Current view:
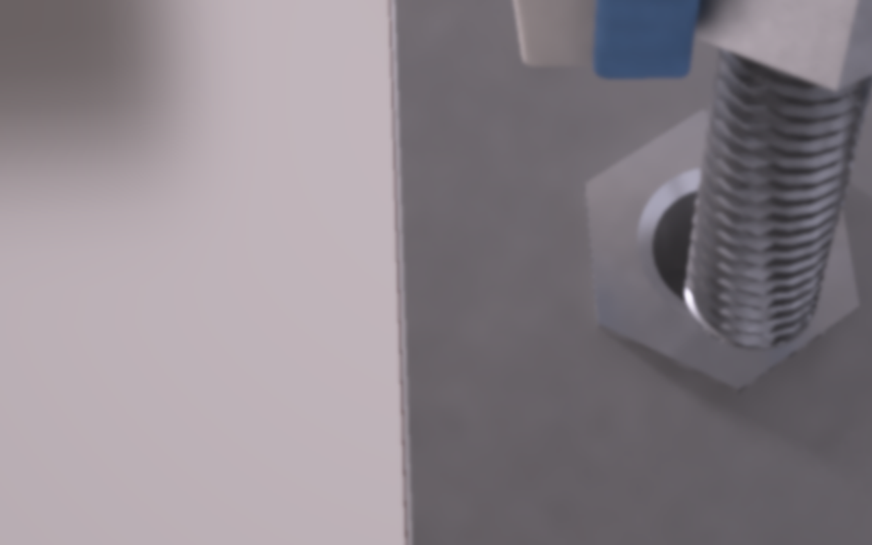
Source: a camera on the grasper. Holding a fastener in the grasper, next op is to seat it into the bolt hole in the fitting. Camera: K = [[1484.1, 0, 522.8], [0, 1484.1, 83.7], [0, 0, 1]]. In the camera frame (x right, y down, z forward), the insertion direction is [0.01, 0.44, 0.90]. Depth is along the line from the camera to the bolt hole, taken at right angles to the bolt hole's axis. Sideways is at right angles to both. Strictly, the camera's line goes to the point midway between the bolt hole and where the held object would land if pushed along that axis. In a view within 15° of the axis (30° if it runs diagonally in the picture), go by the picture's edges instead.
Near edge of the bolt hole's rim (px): (697, 302)
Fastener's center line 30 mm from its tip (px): (807, 4)
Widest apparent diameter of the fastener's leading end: 130 px
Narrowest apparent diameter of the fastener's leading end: 103 px
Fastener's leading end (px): (749, 297)
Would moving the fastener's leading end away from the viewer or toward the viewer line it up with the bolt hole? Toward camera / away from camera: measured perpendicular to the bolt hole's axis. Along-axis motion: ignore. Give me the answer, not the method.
Away
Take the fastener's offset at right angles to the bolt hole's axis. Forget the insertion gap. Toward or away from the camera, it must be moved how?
Away from the camera
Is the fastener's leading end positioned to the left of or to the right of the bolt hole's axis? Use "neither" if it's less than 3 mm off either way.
Right
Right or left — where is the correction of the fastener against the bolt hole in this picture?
Left
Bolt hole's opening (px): (719, 243)
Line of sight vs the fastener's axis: 36°
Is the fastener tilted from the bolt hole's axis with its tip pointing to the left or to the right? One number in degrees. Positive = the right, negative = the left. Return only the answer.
6
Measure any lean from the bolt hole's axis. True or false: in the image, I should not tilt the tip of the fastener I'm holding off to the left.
False
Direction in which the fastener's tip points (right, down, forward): [-0.01, 0.69, 0.72]
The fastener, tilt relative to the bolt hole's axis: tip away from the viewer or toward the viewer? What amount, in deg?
Toward, 17°
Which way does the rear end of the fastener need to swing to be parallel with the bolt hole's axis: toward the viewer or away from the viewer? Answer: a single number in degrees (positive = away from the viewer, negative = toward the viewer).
-17
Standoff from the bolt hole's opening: 10 mm
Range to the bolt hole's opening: 12.5 cm
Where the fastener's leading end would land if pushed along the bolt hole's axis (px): (733, 336)
